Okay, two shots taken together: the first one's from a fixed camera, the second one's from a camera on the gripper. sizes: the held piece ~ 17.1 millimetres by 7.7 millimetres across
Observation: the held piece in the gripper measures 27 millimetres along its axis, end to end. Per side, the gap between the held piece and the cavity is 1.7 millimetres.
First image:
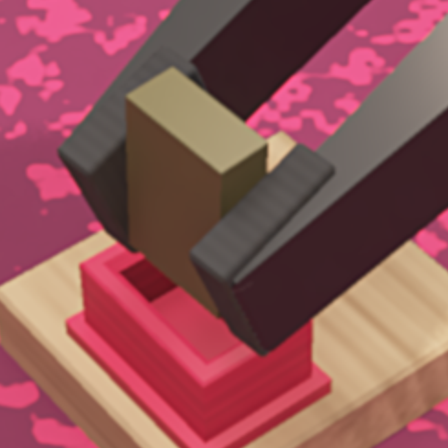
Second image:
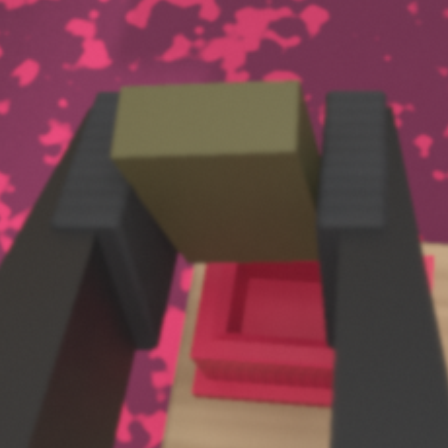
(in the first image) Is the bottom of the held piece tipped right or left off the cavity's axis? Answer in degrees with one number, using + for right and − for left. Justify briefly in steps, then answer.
Bottom at (195, 266)
20 mm back along its center line: (196, 158)
If it were straight, that would be at (191, 154)
The difference has a component of 4.8 px right
At about 8.2 px/mm, that's 4.8 / 8.2 = 0.6 mm
Its tail end leans asin(0.6 / 20) = 2° that way, so its bottom points left
Answer: -2

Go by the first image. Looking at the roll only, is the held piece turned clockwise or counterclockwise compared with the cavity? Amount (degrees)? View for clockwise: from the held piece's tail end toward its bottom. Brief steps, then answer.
Across its bottom, its midline runs from (172, 281) to (216, 252)
Matched to the cavity, that would run from (171, 280) to (218, 253)
So it's rolled about 5° counterclockwise
Answer: counterclockwise, 5°

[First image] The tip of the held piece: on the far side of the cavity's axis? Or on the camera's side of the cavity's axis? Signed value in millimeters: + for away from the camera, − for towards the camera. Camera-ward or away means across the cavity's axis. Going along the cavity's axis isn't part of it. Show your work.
The first image: bottom at (195, 266), cavity at (194, 289)
The second image: bottom at (261, 232), cavity at (308, 293)
Let g be the gap along the axis, d the offset away from the first image's camera, and s the offset to the right in the first image
s ≈ 0.2 mm
In the first image it looks 2.9 mm out along the axis: 0.68 g + 0.74 d = 2.9
In the second image it looks 8.6 mm out along the axis: 0.34 g - 0.79 d - 0.51 s = 8.6
Solving: g = 11.1 mm, d = -6.3 mm
Answer: -6.3

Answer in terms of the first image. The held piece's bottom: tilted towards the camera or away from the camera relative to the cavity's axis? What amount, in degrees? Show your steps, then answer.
If it were straight, the held piece would be seen about 43° from end-on
It's seen about 41° from end-on
Its tail end leans 43 - 41 = 2° towards the camera, so its bottom points away from the camera
Answer: away, 2°

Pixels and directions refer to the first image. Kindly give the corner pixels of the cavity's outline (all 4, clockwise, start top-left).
(117, 264), (181, 228), (273, 314), (208, 353)

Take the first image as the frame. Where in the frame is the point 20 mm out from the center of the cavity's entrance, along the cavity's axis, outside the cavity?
(190, 183)

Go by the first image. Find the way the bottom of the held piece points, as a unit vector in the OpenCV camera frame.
[-0.03, 0.63, 0.78]

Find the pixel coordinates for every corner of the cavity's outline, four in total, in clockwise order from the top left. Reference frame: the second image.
(236, 248), (391, 259), (384, 341), (223, 329)

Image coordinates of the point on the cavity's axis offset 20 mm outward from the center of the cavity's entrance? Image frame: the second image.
(291, 233)

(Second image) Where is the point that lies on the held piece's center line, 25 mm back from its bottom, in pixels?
(210, 127)

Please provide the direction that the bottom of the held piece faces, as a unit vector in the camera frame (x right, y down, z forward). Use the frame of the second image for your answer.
[0.07, 0.42, 0.90]

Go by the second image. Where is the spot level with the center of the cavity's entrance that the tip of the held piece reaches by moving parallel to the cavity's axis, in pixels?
(273, 265)

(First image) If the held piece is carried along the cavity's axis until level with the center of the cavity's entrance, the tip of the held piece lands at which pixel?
(197, 323)

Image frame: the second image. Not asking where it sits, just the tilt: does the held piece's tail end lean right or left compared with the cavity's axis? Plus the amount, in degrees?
left, 3°

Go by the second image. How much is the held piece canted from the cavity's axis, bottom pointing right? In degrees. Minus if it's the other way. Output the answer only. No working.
3
